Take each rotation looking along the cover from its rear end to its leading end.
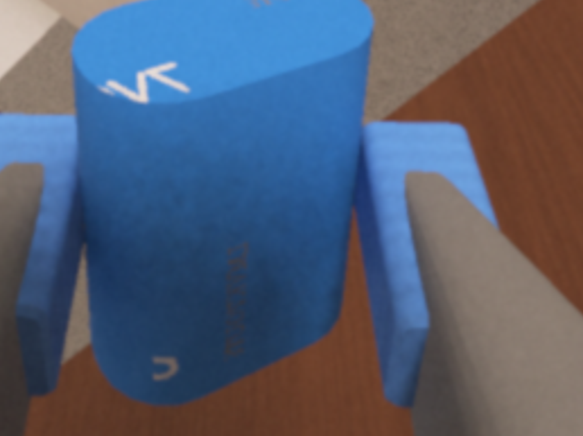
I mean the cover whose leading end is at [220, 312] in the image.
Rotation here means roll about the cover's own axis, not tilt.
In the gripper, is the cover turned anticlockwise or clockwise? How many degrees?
30 degrees anticlockwise

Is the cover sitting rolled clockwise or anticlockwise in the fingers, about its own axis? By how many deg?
30 degrees anticlockwise
